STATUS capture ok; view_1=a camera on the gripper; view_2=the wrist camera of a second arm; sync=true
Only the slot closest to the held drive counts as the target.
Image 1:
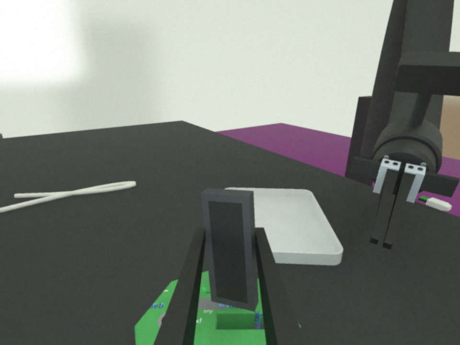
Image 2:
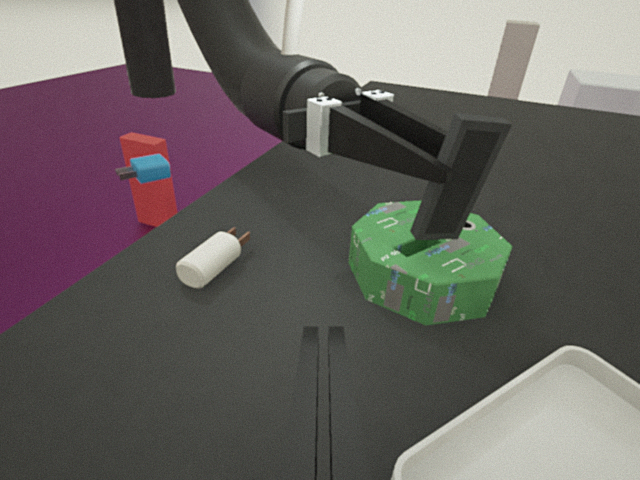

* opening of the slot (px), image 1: (242, 320)
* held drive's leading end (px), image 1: (234, 301)
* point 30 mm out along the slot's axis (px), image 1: (243, 284)
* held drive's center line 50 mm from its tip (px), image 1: (229, 233)
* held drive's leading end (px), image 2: (433, 235)
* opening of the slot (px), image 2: (418, 244)
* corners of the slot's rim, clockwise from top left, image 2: (394, 247), (429, 233), (442, 241), (406, 256)
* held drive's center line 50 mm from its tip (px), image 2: (463, 165)
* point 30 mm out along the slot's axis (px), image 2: (427, 203)
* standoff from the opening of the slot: 8.7 mm
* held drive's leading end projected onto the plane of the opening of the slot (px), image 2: (431, 247)
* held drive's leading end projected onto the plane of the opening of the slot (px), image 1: (234, 311)
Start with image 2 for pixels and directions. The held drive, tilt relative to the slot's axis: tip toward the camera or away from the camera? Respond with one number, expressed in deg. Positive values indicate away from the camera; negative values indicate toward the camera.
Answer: 1
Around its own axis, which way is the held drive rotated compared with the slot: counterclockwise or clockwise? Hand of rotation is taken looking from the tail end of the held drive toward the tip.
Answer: clockwise
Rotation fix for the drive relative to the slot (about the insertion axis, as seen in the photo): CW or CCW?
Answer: CCW
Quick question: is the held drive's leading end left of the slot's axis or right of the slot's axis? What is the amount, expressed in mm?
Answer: right, 8.1 mm
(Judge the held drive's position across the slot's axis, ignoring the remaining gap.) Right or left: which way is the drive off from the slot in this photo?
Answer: It's off to the right.
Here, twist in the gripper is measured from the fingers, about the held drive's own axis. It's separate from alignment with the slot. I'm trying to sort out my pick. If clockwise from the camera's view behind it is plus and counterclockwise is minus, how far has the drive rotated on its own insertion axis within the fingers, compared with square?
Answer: 21°
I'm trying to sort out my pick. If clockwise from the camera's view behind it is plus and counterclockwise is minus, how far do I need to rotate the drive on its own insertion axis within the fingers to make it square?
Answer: -21°
